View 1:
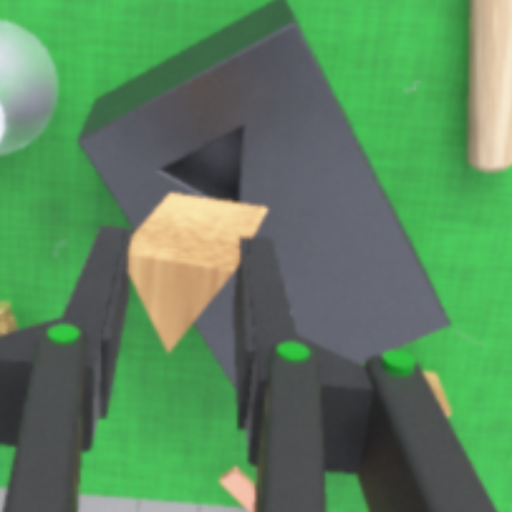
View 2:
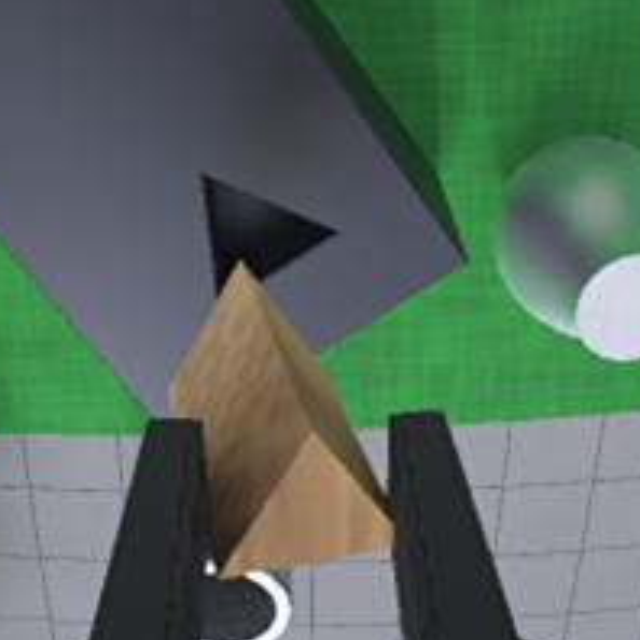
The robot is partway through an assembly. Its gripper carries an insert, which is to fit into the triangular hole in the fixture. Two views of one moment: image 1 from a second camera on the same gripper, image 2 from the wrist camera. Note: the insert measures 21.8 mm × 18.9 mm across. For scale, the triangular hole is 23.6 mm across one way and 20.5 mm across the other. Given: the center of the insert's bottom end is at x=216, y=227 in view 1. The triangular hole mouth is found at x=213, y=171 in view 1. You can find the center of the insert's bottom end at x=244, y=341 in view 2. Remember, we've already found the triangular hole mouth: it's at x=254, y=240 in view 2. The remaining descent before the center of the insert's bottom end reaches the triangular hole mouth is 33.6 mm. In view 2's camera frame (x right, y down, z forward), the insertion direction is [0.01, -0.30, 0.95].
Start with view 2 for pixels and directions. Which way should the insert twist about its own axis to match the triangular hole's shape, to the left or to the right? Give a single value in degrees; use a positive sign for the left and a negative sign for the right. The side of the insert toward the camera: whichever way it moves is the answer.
+33.2
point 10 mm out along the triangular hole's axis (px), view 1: x=213, y=185

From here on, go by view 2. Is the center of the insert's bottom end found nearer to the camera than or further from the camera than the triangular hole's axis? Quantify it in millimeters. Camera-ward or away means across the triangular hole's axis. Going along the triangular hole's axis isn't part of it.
0.7 mm nearer
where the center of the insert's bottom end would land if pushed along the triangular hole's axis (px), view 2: x=249, y=236
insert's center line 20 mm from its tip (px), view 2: x=278, y=429

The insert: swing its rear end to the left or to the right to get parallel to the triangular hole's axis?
left

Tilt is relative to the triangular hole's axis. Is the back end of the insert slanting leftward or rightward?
It slants rightward.
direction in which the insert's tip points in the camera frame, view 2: [-0.22, -0.34, 0.92]
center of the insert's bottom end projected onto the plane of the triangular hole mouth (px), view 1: x=216, y=174
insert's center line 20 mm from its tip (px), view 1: x=194, y=259
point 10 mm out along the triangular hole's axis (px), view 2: x=253, y=268
